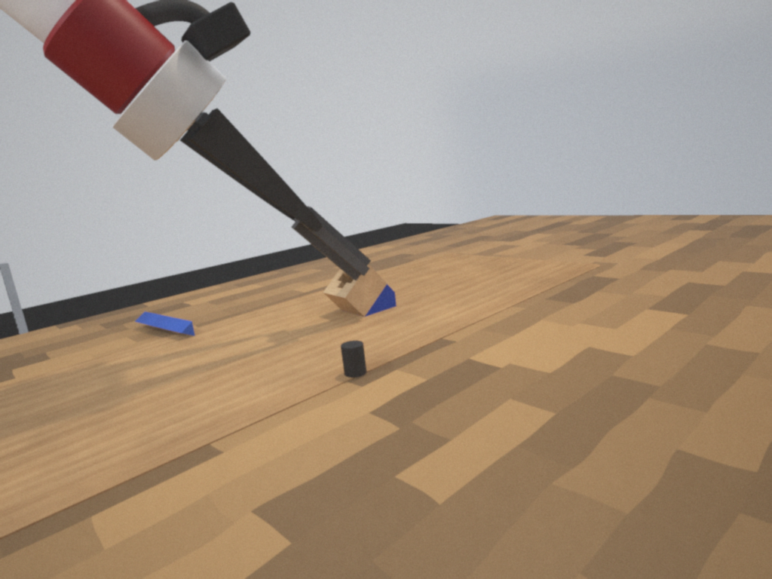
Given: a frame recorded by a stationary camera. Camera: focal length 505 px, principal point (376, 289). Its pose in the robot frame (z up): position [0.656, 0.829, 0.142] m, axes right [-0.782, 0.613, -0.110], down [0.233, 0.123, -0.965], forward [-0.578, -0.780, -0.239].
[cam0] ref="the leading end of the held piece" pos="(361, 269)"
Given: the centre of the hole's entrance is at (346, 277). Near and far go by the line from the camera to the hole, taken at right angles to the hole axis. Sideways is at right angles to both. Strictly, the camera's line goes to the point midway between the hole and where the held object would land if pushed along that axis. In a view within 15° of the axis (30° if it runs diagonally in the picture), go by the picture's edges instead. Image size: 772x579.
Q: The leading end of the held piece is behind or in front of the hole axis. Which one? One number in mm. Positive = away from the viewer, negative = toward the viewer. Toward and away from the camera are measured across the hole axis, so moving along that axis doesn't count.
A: -16
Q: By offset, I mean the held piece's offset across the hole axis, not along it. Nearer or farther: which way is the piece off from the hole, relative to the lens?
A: Nearer
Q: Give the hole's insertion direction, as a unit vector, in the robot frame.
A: [-0.63, 0.00, -0.78]
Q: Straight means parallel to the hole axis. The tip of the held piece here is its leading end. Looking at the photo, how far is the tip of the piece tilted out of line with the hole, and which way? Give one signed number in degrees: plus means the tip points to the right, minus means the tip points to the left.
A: 4.8°
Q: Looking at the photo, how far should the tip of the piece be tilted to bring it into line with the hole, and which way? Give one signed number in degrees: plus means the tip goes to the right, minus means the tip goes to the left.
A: -4.8°
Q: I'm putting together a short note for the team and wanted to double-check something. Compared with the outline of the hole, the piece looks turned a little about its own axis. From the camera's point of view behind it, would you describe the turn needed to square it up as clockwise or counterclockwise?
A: Counterclockwise
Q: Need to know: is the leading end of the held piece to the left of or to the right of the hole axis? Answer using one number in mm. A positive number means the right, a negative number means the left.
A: 16
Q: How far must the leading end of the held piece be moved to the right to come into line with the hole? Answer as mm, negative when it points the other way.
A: -16
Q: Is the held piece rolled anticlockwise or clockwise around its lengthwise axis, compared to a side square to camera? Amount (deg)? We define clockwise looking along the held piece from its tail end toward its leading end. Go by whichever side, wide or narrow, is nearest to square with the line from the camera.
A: 7.6° anticlockwise
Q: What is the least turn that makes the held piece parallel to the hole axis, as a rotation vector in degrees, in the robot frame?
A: [-3, -3, 3]
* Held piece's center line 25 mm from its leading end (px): (343, 253)
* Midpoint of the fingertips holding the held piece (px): (313, 226)
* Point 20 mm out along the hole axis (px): (333, 264)
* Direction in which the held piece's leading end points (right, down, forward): [0.65, 0.56, 0.51]
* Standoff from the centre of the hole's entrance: 4 mm
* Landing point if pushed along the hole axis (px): (364, 272)
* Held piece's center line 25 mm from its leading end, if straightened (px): (345, 252)
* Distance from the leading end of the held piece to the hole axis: 23 mm
